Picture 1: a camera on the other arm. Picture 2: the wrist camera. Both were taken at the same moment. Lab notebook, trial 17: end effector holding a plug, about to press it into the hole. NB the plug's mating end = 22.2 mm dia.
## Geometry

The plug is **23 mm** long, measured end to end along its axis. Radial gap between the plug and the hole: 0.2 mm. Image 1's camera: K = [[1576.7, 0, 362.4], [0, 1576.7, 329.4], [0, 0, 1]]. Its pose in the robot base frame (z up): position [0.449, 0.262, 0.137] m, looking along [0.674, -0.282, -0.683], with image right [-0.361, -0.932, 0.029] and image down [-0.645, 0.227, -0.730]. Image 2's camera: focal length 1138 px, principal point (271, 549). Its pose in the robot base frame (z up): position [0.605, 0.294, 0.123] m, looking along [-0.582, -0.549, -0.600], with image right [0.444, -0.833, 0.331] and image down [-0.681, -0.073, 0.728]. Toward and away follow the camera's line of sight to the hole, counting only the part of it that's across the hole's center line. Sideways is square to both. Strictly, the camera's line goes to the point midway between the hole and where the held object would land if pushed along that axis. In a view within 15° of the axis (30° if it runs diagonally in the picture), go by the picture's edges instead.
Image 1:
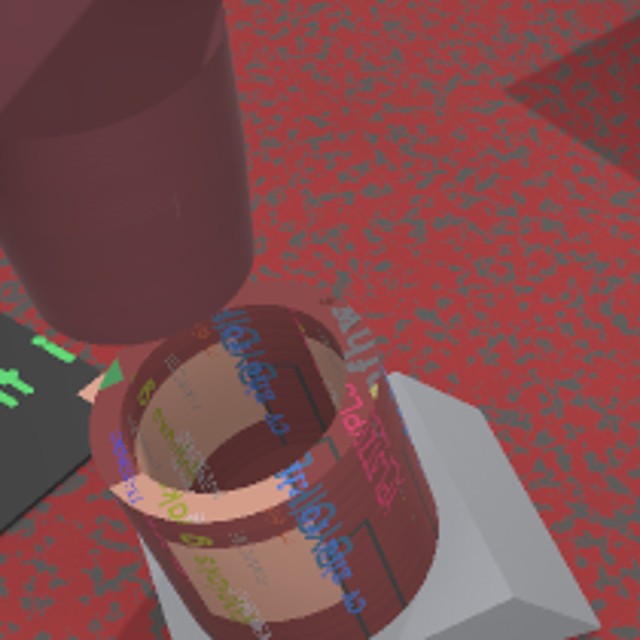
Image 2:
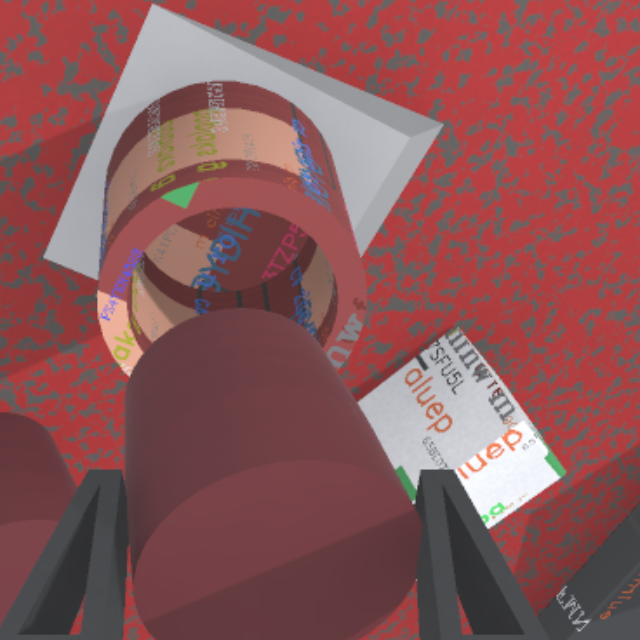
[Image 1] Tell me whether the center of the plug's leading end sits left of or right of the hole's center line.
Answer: Left
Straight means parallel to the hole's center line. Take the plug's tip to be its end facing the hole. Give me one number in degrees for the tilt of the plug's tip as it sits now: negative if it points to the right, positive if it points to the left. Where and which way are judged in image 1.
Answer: +8°
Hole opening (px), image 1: (232, 394)
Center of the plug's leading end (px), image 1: (142, 263)
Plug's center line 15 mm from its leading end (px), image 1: (99, 126)
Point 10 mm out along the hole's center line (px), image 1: (197, 327)
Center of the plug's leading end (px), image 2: (229, 399)
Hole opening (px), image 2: (233, 306)
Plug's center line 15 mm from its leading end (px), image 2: (261, 505)
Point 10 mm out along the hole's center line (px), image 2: (238, 358)
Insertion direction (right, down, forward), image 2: [-0.08, -0.67, 0.74]
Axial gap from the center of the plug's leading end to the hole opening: 19.1 mm
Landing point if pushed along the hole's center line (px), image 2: (220, 295)
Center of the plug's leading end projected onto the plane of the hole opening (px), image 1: (213, 398)
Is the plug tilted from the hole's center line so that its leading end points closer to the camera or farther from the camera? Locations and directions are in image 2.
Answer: Closer
